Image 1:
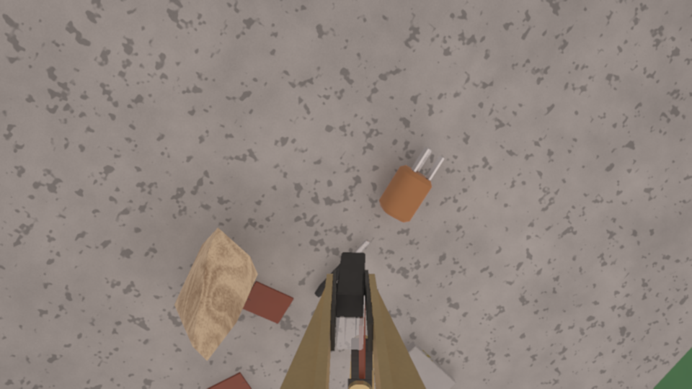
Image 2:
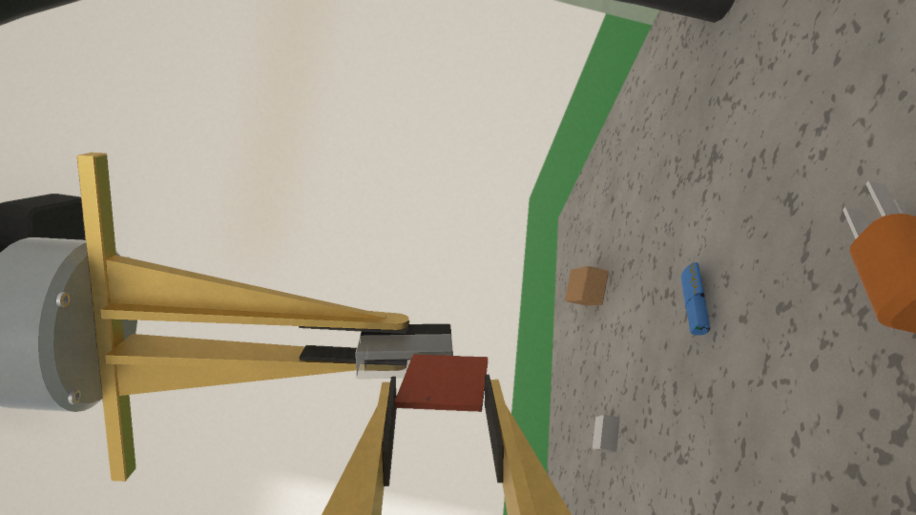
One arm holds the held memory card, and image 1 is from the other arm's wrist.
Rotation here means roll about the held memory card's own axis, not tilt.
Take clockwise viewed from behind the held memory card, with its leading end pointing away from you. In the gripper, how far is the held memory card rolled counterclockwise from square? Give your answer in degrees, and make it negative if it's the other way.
-0.1
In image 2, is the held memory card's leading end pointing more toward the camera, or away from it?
away
